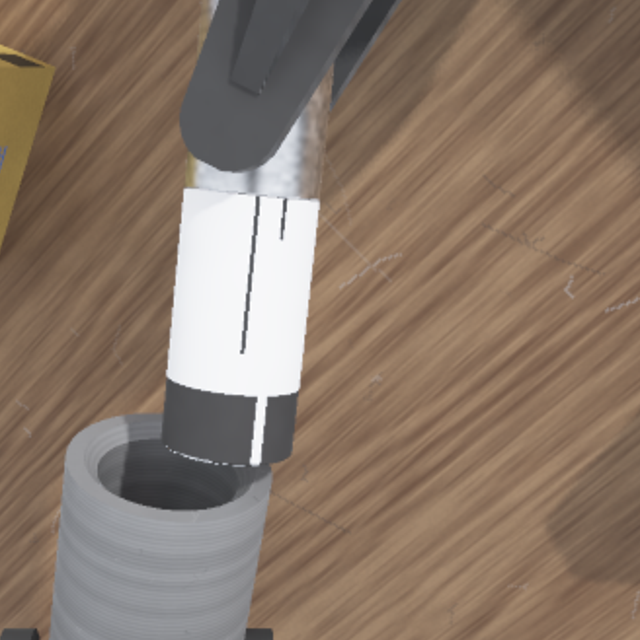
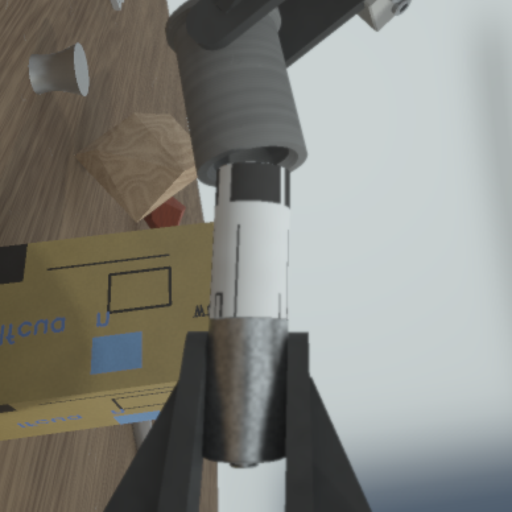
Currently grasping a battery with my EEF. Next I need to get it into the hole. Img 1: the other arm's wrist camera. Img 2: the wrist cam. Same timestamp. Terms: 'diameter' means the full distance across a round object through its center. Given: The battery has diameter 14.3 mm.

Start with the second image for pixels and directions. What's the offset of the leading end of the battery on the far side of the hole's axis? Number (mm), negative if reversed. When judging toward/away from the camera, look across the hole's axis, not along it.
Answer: -6

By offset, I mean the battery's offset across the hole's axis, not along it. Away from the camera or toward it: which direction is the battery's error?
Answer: Toward the camera.

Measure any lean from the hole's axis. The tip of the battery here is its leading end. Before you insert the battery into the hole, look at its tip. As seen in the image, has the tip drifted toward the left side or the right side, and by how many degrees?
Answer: The right side, 13 degrees

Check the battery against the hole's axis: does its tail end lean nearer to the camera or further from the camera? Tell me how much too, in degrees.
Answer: further, 5°

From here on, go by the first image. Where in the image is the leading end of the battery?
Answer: [226, 448]

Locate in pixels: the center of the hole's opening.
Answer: [169, 462]

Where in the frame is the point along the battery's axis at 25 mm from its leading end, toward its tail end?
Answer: [249, 219]

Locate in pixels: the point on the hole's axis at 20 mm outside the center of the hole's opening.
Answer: [192, 295]

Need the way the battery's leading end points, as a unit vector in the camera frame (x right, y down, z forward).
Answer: [-0.10, 0.99, 0.12]

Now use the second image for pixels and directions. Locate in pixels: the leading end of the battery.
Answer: [253, 171]

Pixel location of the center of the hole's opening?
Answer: [253, 166]

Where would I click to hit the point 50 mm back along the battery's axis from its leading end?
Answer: [244, 458]

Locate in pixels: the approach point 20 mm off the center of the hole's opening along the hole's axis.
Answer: [273, 261]

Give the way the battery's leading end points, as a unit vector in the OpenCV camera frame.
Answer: [0.01, -0.94, 0.34]

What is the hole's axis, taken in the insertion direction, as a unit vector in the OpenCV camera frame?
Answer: [-0.22, -0.88, 0.41]

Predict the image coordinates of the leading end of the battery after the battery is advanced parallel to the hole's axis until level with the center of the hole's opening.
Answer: [250, 155]

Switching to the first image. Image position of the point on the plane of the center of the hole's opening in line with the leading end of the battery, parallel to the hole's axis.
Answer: [222, 474]
